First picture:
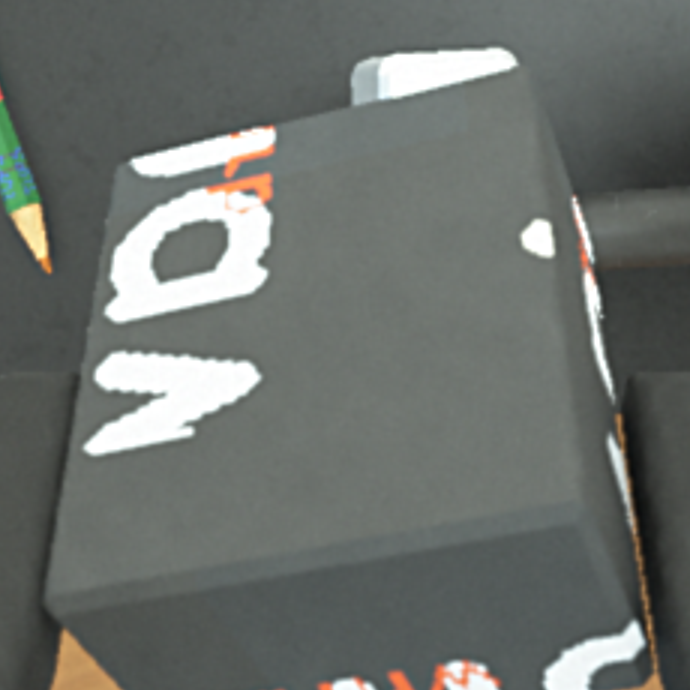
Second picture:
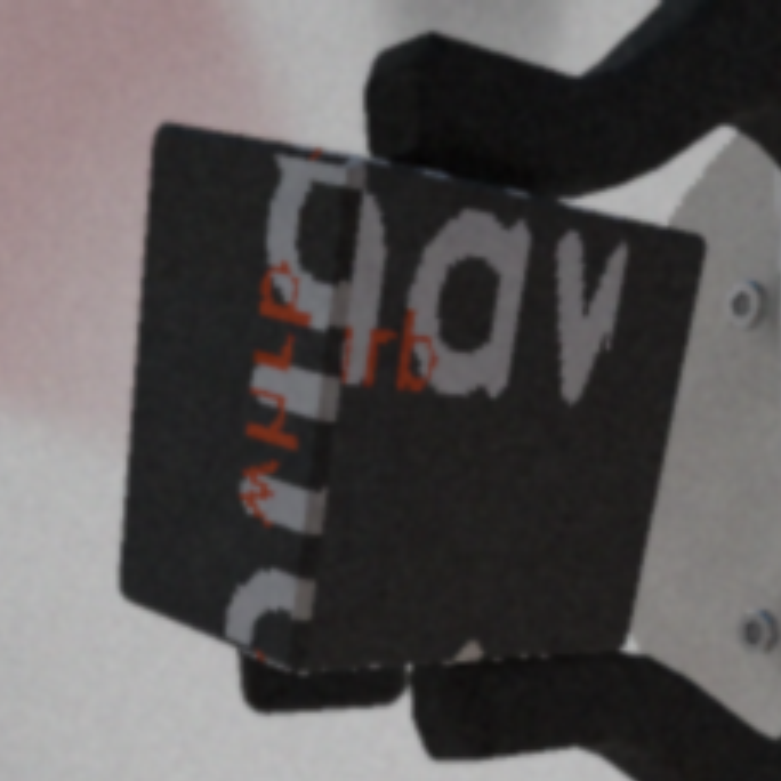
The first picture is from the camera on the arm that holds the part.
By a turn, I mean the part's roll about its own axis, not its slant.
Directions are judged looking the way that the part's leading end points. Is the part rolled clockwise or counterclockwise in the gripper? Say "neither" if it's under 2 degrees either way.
counterclockwise
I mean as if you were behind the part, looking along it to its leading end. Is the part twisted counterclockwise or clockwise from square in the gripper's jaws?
counterclockwise
